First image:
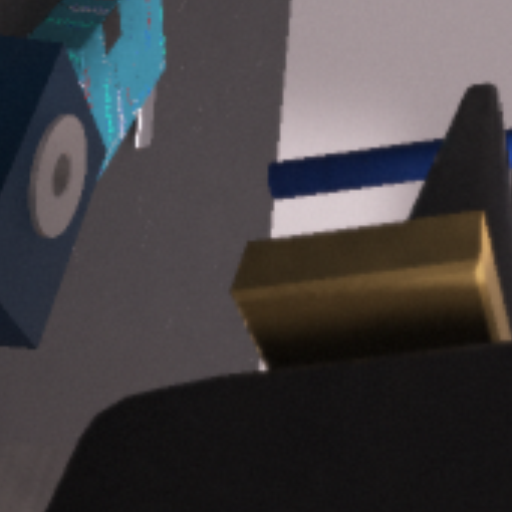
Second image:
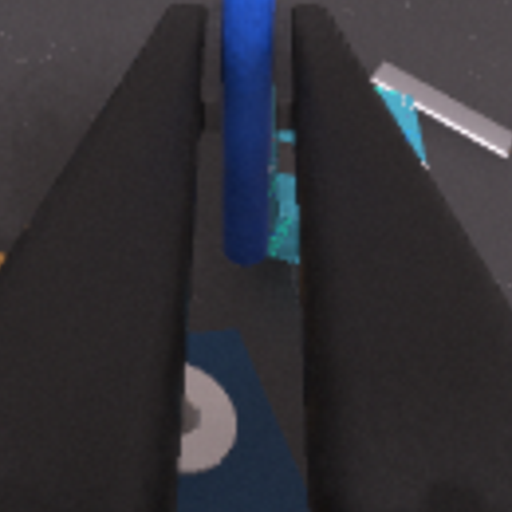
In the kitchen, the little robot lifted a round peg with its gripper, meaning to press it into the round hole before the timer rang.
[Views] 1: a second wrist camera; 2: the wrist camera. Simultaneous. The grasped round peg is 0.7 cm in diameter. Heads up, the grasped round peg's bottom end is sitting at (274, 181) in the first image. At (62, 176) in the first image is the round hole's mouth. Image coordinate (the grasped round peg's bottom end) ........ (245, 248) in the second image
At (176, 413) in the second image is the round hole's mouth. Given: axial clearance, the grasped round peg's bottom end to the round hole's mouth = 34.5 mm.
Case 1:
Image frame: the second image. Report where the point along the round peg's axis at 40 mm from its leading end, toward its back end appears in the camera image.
(248, 36)

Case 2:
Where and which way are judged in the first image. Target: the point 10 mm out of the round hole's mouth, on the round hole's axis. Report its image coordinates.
(123, 182)

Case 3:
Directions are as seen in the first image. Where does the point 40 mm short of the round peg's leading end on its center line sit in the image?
(493, 150)

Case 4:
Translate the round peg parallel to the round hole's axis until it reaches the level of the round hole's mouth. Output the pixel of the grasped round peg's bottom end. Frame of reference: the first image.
(74, 158)

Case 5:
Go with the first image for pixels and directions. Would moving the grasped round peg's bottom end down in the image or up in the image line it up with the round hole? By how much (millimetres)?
down, 3.2 mm

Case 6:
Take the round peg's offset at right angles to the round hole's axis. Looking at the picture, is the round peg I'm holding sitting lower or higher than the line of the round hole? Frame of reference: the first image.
higher

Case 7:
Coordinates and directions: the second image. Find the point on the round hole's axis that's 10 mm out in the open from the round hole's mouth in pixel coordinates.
(195, 375)

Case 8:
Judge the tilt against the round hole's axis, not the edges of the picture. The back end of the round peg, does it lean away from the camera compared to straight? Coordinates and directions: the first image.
No

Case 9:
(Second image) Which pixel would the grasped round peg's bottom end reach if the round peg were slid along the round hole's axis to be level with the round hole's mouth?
(178, 388)

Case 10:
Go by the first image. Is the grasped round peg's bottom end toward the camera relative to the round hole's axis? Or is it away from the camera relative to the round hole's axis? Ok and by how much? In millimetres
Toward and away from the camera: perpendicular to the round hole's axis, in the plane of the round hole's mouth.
away, 3.9 mm

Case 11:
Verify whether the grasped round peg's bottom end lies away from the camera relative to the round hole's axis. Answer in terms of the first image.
yes
